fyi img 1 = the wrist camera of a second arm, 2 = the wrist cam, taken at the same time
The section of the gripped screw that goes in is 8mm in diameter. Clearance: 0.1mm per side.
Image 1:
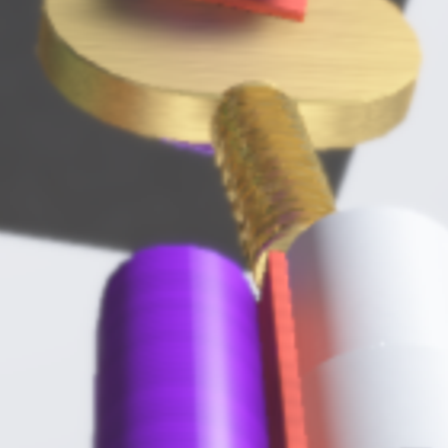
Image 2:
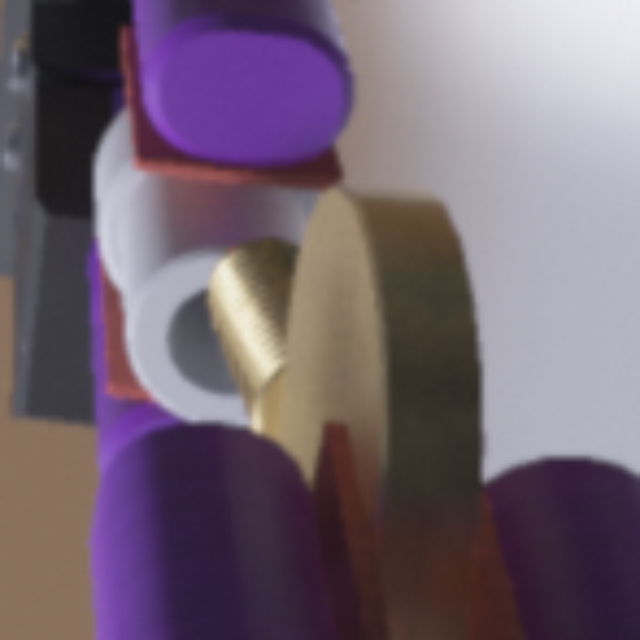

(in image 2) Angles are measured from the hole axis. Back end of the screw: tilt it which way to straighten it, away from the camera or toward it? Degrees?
Away from the camera, 7°
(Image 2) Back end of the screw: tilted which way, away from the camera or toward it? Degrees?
Toward the camera, 7°
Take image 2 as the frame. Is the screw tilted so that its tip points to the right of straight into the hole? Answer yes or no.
no
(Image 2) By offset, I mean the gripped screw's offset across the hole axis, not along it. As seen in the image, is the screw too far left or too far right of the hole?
Too far right
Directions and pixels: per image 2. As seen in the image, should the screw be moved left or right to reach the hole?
Left
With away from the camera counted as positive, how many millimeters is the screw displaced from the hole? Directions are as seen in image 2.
-4 mm
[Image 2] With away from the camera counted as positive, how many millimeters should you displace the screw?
4 mm
